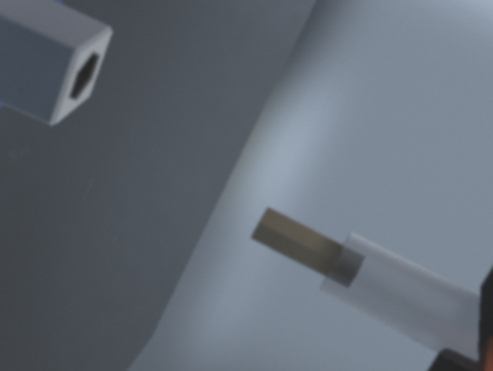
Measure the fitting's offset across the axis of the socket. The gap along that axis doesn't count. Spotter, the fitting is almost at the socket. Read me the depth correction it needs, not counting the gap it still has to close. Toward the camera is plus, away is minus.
+8.6 mm

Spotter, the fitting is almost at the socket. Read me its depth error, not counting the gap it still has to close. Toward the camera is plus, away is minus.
-8.6 mm

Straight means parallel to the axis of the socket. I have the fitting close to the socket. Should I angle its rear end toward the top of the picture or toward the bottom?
Top

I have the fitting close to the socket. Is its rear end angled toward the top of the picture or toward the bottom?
Bottom

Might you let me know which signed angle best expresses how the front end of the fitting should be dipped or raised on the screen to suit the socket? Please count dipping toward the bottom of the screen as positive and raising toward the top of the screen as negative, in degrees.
+3.6°

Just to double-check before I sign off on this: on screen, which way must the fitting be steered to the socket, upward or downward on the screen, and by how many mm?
Upward, 7.2 mm

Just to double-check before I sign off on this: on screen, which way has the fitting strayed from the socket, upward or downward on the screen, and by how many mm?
Downward, 7.2 mm

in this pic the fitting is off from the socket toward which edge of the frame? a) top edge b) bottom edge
b
